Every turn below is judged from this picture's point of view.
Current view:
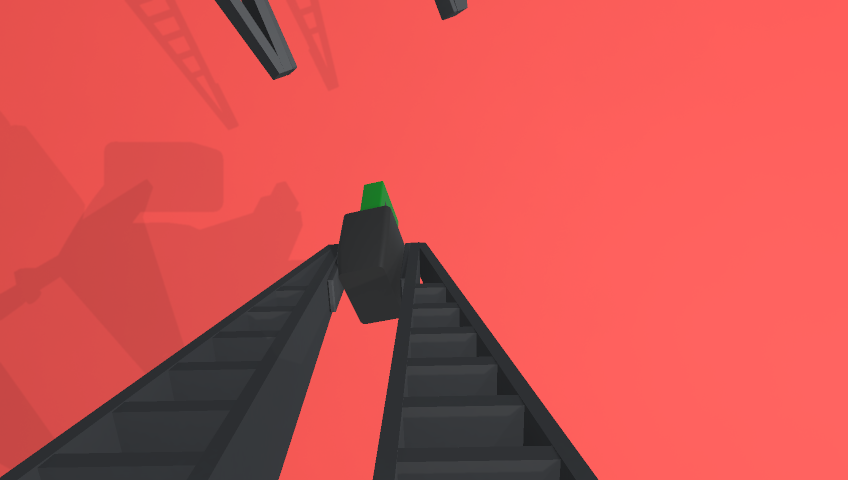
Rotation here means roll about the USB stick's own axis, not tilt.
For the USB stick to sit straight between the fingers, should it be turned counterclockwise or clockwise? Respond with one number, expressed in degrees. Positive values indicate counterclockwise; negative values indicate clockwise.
-13

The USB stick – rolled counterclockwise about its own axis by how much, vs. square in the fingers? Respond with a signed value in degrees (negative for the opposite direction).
13
